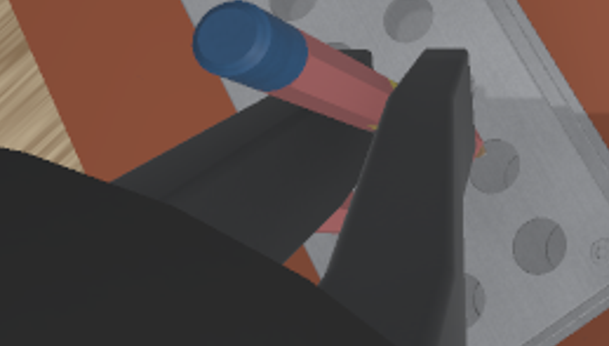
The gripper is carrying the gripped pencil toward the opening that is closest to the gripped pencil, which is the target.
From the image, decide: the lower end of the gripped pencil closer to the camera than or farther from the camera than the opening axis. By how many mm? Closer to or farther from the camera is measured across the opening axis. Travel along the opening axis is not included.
2.6 mm farther
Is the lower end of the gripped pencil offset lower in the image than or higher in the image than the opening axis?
Higher
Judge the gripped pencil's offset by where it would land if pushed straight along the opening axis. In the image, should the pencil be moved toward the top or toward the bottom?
Bottom
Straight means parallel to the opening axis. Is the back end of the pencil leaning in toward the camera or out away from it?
toward
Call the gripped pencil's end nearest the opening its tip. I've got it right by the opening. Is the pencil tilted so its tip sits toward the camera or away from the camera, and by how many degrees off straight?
Tip away from the camera, 6°
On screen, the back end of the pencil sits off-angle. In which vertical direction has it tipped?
Up
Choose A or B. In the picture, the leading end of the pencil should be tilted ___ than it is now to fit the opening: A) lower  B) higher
B
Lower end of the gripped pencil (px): [484, 153]
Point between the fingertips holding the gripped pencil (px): [401, 101]
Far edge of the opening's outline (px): [468, 158]
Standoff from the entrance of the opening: 0.2 mm
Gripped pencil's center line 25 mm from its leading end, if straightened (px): [438, 139]
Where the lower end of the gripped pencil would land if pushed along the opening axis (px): [484, 153]
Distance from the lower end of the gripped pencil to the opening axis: 3.2 mm
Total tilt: 6°
